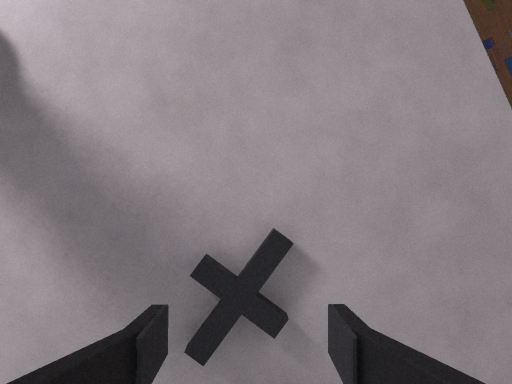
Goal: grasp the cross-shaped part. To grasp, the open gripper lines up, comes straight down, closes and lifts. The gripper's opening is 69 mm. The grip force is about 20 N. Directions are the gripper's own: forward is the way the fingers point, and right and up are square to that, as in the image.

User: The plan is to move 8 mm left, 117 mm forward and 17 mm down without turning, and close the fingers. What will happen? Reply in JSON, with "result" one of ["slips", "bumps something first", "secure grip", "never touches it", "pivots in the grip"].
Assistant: {"result": "secure grip"}
